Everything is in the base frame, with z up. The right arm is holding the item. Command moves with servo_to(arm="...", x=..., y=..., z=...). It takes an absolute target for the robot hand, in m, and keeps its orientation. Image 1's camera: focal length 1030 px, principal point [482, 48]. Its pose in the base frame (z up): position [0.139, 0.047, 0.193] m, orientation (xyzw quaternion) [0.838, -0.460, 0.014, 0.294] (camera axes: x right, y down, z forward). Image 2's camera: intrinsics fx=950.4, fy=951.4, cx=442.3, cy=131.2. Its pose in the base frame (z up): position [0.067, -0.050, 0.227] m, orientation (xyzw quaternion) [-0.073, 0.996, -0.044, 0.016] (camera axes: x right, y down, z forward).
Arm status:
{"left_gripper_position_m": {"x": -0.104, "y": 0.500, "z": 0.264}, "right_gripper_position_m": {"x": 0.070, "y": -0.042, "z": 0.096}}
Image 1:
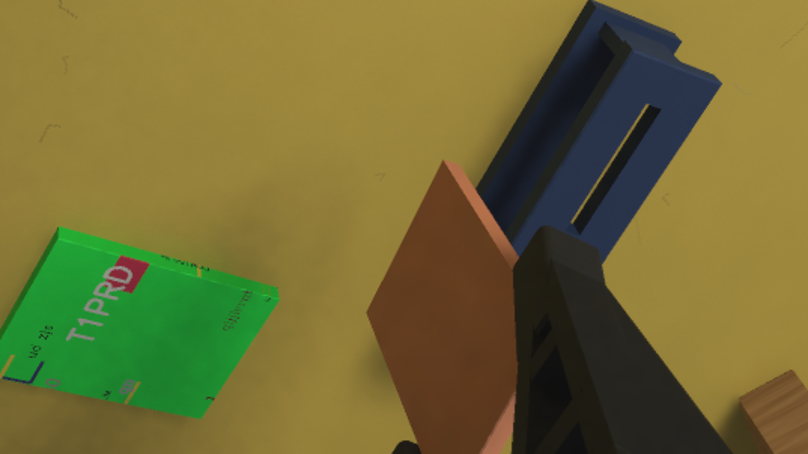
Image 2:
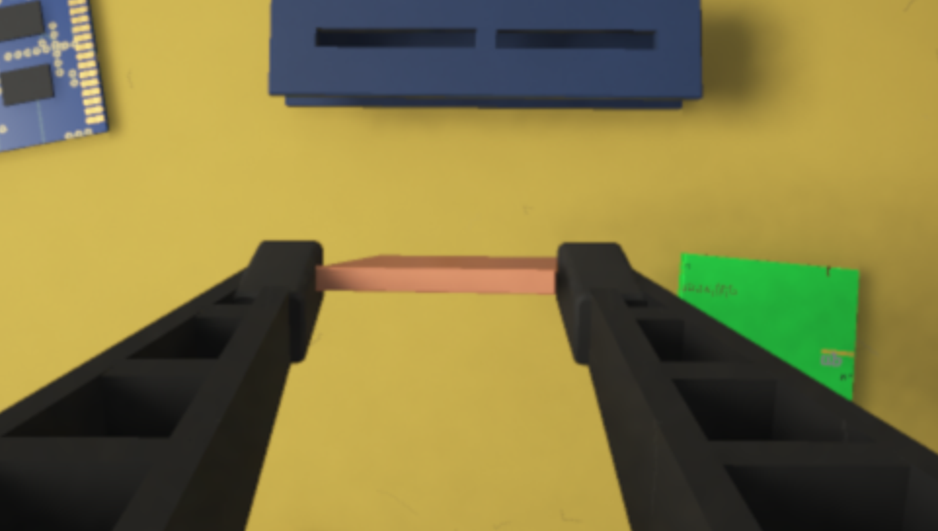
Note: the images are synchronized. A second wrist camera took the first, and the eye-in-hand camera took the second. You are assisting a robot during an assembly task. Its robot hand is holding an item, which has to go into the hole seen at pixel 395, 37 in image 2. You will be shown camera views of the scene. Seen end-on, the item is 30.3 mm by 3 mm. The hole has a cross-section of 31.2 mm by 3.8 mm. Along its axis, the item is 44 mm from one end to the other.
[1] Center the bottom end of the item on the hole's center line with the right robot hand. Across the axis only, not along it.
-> servo_to(arm="right", x=0.090, y=-0.082, z=0.096)
